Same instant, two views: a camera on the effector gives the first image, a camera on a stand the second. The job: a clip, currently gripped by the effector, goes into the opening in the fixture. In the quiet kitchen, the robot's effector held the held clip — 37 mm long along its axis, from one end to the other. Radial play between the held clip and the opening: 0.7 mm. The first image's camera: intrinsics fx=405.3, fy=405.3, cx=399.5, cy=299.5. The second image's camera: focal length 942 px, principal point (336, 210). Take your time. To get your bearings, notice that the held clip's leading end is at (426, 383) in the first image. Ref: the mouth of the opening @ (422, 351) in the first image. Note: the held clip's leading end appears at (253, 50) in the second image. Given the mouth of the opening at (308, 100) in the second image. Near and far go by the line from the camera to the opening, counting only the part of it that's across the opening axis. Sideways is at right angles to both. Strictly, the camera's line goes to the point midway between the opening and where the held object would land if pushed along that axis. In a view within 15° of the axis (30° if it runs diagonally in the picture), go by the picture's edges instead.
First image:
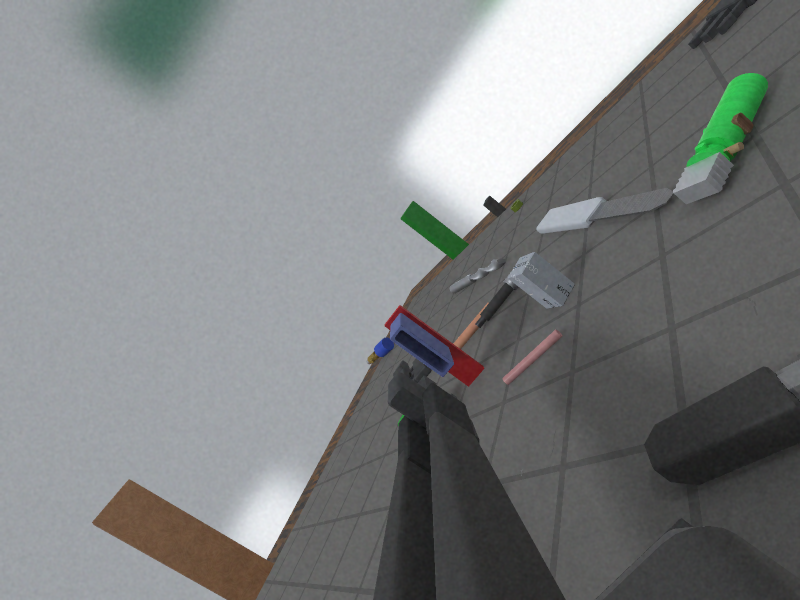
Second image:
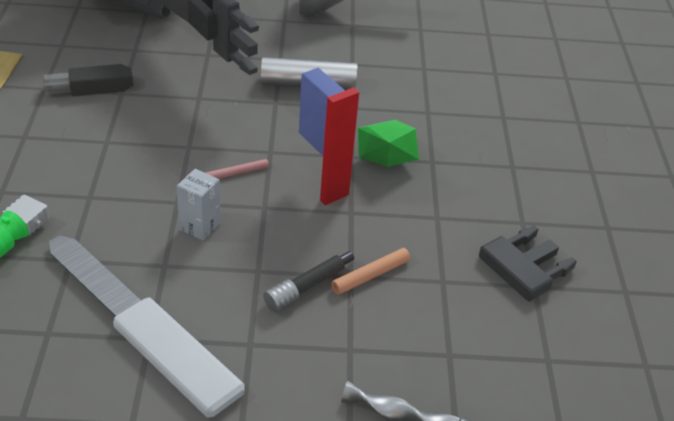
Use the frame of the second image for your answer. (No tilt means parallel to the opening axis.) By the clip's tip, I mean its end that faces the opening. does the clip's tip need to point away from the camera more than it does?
no

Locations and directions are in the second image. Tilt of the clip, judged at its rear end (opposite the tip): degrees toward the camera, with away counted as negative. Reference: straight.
2°

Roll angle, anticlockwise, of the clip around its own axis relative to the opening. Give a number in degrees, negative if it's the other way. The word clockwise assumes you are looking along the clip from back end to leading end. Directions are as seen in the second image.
1

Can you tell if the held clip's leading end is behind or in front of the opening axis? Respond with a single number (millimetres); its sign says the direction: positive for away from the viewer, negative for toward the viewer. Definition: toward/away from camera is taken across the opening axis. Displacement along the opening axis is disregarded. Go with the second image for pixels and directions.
-4.0

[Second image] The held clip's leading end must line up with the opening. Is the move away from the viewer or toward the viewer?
away
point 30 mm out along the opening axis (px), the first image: (425, 372)
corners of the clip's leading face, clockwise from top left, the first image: (402, 359), (457, 397), (449, 406), (394, 369)
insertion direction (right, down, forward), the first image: [0.00, -0.23, 0.97]
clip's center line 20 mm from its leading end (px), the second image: (234, 34)
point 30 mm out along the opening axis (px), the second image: (278, 73)
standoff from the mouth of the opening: 52.0 mm
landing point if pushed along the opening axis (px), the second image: (304, 97)
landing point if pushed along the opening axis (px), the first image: (420, 345)

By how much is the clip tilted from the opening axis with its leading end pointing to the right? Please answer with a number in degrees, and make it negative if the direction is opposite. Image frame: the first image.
-1
